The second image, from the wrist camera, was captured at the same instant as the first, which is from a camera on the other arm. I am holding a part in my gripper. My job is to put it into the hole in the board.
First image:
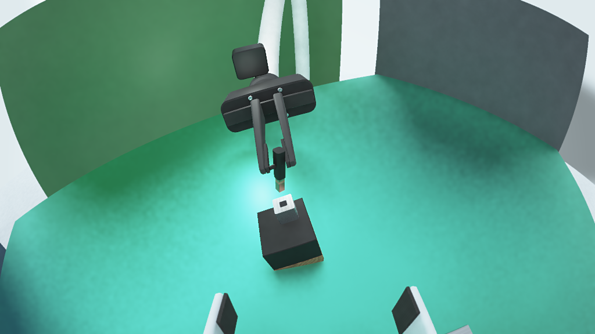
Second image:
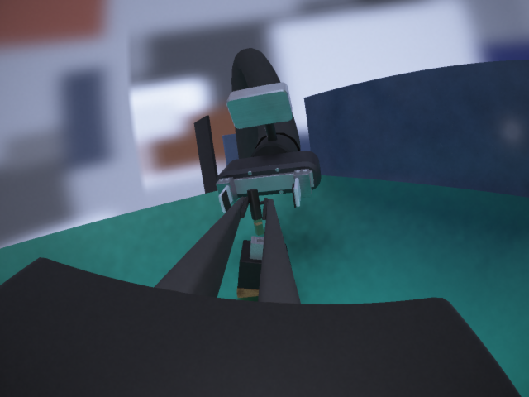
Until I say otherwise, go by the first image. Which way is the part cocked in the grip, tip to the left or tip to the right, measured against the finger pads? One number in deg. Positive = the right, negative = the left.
-13
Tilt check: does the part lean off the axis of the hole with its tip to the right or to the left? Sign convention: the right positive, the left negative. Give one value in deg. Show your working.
Tip at (280, 189)
30 mm back along its center line: (278, 152)
If it were straight, that would be at (265, 154)
The difference has a component of 13.2 px to the right
At about 1.67 px/mm, that's 13.2 / 1.67 = 7.9 mm
Its rear end leans asin(7.9 / 30) = 15° that way, so its tip points to the left
=> -15
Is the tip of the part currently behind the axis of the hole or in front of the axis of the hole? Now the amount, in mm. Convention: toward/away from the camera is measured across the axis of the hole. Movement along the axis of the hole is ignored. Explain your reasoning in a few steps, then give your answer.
The first image: tip at (280, 189), hole at (283, 203)
The second image: tip at (259, 233), hole at (260, 240)
Let g be the gap along the axis, d the offset away from the first image's camera, and s the offset to the right in the first image
s ≈ 2.0 mm
In the first image it looks 9.6 mm out along the axis: 0.7 g + 0.71 d - 0.01 s = 9.6
In the second image it looks 4.5 mm out along the axis: 0.92 g - 0.38 d - 0.06 s = 4.5
Solving: g = 7.5 mm, d = 6.1 mm
=> behind, 6.1 mm
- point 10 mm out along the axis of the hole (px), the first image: (278, 193)
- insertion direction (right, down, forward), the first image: [0.24, 0.76, 0.61]
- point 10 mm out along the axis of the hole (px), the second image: (262, 227)
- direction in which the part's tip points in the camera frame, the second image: [0.16, 0.97, 0.20]
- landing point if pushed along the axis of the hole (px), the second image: (258, 243)
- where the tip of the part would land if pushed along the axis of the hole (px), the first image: (283, 196)
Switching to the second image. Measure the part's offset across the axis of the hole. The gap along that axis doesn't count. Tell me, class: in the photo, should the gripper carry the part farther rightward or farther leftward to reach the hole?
It should carry it farther rightward.
